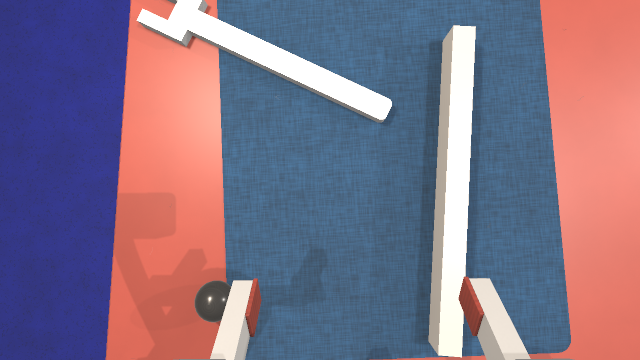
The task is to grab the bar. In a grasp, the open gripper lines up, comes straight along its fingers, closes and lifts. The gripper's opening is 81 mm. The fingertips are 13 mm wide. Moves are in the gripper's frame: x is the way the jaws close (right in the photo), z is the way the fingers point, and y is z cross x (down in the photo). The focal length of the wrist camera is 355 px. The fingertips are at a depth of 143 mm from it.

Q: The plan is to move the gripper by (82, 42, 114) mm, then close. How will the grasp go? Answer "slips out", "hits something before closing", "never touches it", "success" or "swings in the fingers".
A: success

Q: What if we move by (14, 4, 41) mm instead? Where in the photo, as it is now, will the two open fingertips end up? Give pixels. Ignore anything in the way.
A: (301, 231) and (461, 229)

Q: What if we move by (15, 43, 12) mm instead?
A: (304, 330) and (469, 329)

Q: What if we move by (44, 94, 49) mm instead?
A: (355, 329) and (480, 328)
